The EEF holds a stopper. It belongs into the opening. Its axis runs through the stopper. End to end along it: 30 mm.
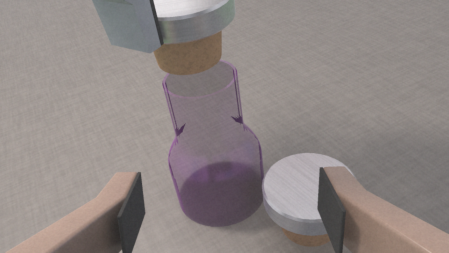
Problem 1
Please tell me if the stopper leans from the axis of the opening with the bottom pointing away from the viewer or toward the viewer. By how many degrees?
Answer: 2.7° away

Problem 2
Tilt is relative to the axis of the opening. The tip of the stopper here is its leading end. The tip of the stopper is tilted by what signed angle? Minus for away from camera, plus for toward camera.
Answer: -2.7°

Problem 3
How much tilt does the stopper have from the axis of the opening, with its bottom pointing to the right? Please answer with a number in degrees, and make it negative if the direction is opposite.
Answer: -1.3

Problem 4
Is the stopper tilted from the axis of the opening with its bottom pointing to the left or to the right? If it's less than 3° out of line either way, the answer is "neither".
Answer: neither

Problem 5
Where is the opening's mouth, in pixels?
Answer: [199, 77]

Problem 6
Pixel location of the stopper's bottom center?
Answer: [189, 57]

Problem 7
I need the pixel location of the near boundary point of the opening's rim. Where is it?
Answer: [203, 95]

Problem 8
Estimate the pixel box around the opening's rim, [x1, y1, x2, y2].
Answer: [165, 59, 234, 96]

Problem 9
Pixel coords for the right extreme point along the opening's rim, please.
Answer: [233, 70]

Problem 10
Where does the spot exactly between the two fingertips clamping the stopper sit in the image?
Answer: [179, 17]

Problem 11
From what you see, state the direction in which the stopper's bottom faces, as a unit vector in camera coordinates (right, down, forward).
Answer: [0.10, 0.76, 0.64]

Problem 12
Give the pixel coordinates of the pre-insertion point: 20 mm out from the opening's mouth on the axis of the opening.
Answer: [192, 37]

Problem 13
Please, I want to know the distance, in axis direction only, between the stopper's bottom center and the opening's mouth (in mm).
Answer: 10.4

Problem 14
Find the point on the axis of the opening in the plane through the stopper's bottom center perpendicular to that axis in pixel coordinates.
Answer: [195, 57]

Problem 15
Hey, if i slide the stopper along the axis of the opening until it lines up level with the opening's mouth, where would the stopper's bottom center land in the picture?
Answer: [193, 76]

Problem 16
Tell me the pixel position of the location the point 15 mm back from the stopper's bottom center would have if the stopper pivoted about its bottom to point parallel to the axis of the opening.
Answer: [183, 26]
